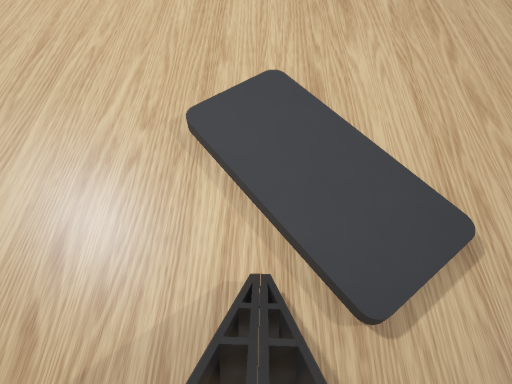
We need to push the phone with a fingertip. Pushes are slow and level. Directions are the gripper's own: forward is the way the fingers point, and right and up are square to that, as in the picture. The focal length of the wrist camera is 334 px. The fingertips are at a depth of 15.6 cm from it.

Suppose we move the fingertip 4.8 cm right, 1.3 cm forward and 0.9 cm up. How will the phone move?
It slides, and turns counterclockwise by about 15° (seen from above).

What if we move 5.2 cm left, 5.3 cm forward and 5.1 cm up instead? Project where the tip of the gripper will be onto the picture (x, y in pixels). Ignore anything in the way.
[170, 148]

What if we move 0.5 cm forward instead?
[260, 277]
